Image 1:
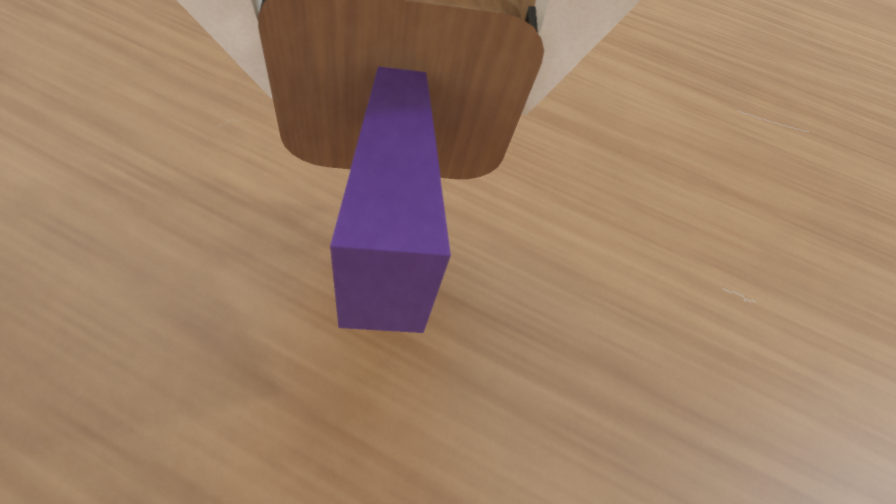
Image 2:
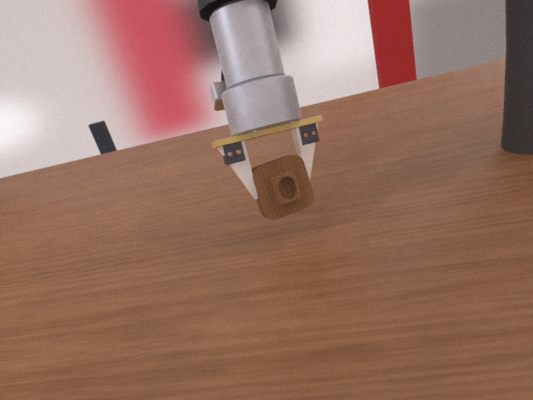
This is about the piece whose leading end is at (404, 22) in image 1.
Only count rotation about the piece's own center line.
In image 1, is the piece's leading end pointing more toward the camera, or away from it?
away
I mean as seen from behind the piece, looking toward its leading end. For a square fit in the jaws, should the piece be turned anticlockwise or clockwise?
anticlockwise
